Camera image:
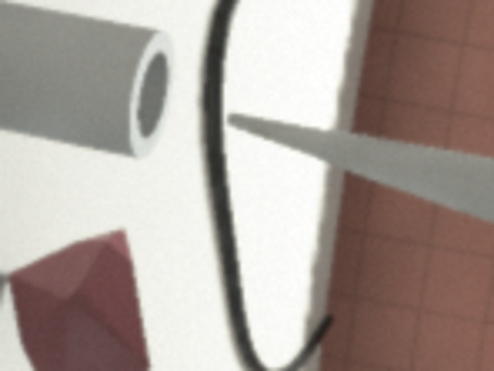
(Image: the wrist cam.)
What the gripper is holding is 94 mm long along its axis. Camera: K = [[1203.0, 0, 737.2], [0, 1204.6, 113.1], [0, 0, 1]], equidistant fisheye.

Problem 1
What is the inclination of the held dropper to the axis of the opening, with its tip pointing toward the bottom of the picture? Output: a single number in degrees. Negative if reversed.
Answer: -4
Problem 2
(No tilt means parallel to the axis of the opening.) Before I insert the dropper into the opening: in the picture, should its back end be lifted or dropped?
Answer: Lifted
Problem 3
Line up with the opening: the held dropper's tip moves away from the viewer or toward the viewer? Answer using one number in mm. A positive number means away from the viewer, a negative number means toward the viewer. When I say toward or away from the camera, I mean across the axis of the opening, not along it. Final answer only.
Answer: -1.8
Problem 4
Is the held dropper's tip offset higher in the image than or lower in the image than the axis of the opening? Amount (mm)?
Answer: Lower, 1.1 mm
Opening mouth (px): x=153, y=95
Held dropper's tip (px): x=228, y=118
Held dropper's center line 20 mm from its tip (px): x=371, y=157
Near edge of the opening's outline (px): x=139, y=92
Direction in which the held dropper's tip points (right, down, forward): [-0.95, -0.25, -0.18]
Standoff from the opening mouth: 10.5 mm
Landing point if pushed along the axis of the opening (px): x=155, y=104
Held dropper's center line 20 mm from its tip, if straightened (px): x=373, y=146
